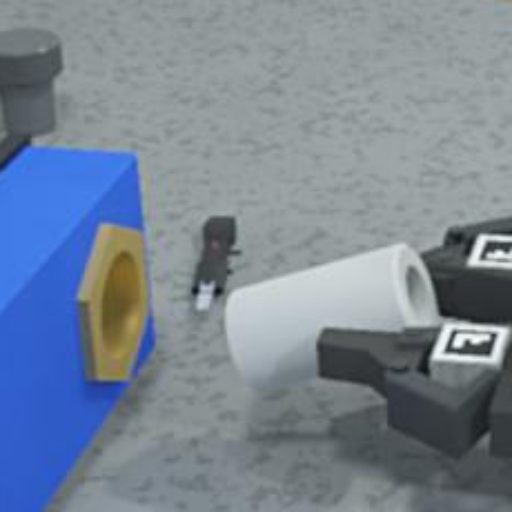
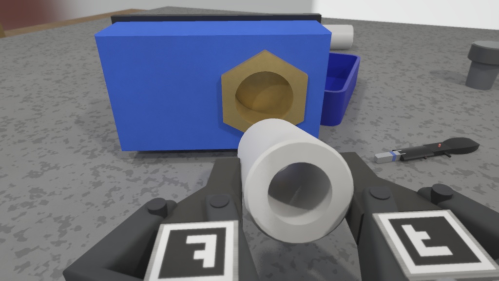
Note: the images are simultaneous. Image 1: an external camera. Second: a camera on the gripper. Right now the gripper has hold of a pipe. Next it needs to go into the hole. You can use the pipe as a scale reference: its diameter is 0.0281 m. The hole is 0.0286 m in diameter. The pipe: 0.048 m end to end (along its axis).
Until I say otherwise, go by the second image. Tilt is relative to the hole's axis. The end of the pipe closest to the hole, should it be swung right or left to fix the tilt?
It should be swung right.
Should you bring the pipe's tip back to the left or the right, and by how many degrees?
The right, 6°
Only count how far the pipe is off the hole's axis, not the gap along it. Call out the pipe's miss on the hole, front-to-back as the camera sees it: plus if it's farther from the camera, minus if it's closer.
+8.2 mm
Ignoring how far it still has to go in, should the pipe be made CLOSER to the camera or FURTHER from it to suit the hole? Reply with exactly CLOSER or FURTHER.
CLOSER
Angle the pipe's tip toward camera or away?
toward
